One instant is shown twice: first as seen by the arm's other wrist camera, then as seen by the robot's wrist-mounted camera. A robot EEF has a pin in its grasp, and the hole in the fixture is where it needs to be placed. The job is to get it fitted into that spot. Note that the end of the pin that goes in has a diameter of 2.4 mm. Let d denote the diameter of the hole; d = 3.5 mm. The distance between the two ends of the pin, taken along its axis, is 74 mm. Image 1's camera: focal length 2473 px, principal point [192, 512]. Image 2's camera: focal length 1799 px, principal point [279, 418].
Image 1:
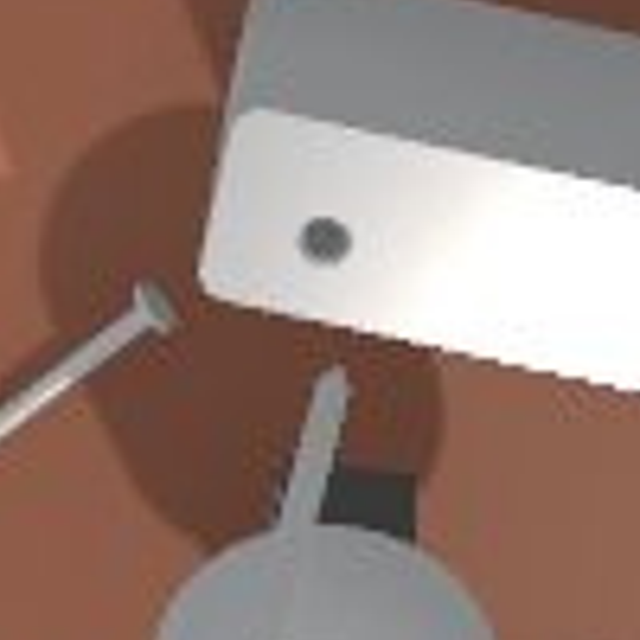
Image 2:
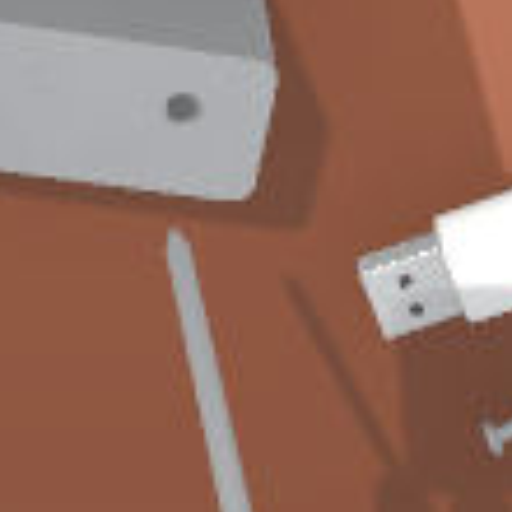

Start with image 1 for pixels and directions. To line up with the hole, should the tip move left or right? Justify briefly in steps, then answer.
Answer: Tip at [338, 367], hole at [324, 242]
Gap along the axis ≈ 23.2 mm
Pushed straight in, it lands at [346, 232]
Its miss has a component of 21.0 px right
Scale that way ≈ 11.88 px/mm
Offset = 21.0 / 11.88 = 1.8 mm
Answer: Left
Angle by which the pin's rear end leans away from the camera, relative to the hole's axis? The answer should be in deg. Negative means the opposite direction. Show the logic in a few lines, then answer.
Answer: Tip at [338, 367]
30 mm back along its center line: [284, 568]
If it were straight, that would be at [325, 589]
The difference has a component of 17.8 px towards the camera
At about 12.52 px/mm, that's 17.8 / 12.52 = 1.4 mm
Its rear end leans asin(1.4 / 30) = 3° that way, so its tip points away from the camera
Answer: -3
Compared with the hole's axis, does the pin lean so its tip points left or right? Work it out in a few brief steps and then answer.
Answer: Tip at [338, 367]
30 mm back along its center line: [284, 568]
If it were straight, that would be at [325, 589]
The difference has a component of 42.2 px left
At about 15.16 px/mm, that's 42.2 / 15.16 = 2.8 mm
Its rear end leans asin(2.8 / 30) = 5° that way, so its tip points right
Answer: Right
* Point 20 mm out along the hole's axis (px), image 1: [316, 357]
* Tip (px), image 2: [173, 228]
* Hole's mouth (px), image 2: [182, 110]
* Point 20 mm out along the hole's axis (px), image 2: [189, 202]
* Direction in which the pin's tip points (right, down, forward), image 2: [-0.17, -0.64, 0.75]
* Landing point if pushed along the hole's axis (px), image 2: [166, 119]
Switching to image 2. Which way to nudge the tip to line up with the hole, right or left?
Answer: Right
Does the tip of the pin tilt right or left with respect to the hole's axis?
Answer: Left
